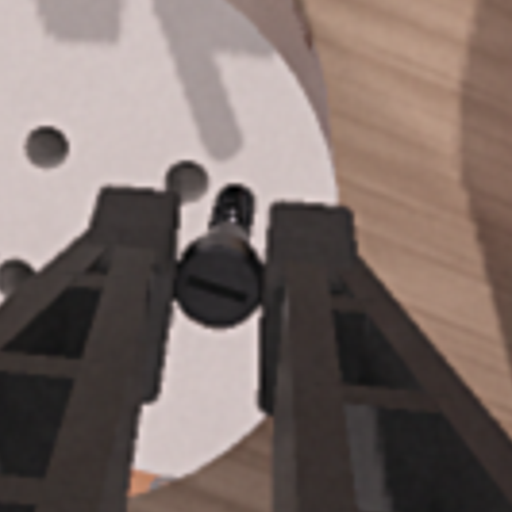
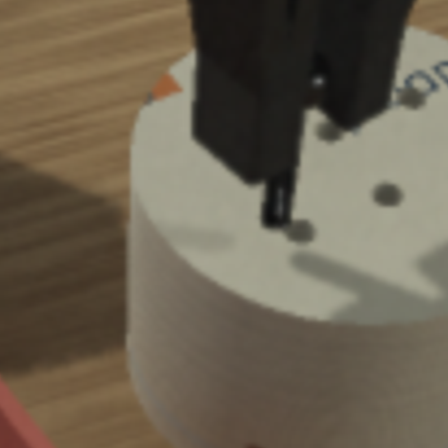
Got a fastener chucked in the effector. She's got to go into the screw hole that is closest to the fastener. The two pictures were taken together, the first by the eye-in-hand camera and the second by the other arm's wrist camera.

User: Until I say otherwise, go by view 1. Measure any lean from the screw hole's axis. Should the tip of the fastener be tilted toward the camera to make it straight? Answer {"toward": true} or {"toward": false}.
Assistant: {"toward": false}
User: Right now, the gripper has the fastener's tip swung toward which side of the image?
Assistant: Right
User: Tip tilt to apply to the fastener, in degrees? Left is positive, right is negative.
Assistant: +3°
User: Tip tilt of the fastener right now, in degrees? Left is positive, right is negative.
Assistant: -3°
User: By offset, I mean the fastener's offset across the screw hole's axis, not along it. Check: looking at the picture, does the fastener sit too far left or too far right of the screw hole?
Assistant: Too far right
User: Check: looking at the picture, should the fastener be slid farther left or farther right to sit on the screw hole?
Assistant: Farther left
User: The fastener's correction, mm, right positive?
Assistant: -4.8 mm
